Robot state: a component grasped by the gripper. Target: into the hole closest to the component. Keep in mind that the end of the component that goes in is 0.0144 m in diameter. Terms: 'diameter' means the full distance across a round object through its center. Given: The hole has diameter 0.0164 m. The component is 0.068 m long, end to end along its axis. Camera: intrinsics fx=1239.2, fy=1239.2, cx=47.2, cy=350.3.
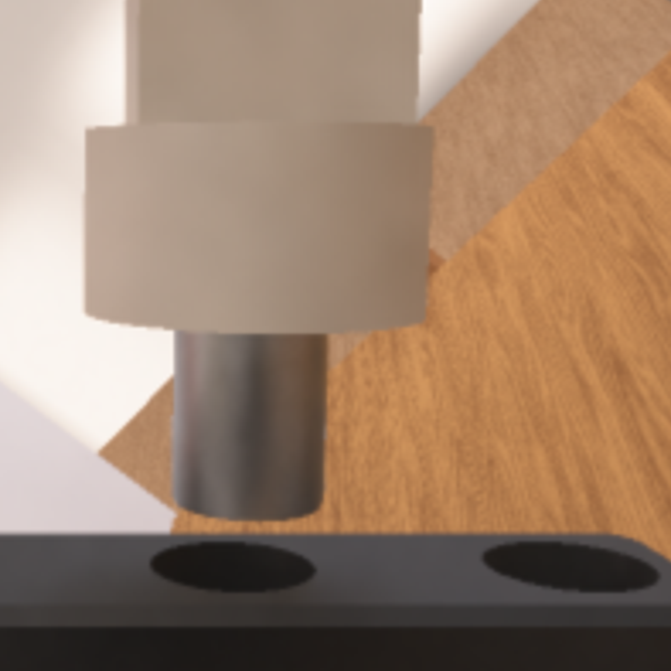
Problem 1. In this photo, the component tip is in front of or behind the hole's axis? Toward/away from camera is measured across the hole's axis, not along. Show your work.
Tip at [246, 502], hole at [232, 565]
Gap along the axis ≈ 7.6 mm
Pushed straight in, it lands at [245, 578]
Its miss has a component of 12.9 px toward the viewer
Scale that way ≈ 3.21 px/mm
Offset = 12.9 / 3.21 = 4.0 mm
=> in front
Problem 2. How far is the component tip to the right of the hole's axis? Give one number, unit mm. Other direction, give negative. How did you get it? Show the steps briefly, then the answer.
Tip at [246, 502], hole at [232, 565]
Gap along the axis ≈ 7.6 mm
Pushed straight in, it lands at [245, 578]
Its miss has a component of 13.5 px to the right
Scale that way ≈ 10.33 px/mm
Offset = 13.5 / 10.33 = 1.3 mm
=> +1.3
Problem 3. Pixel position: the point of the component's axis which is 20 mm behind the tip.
[251, 293]
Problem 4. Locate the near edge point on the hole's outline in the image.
[231, 592]
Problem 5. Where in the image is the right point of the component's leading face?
[319, 505]
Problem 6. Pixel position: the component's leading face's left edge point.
[175, 499]
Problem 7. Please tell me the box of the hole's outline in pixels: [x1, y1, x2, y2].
[150, 541, 315, 592]
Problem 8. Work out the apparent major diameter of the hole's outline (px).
166 px
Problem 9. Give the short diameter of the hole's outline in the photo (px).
51 px
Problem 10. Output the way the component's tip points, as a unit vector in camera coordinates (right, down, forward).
[0.00, 0.99, 0.14]
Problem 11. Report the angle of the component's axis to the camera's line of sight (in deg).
75°
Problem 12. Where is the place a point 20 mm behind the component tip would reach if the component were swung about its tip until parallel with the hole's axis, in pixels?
[251, 293]
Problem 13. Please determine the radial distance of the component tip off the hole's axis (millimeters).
4.2 mm
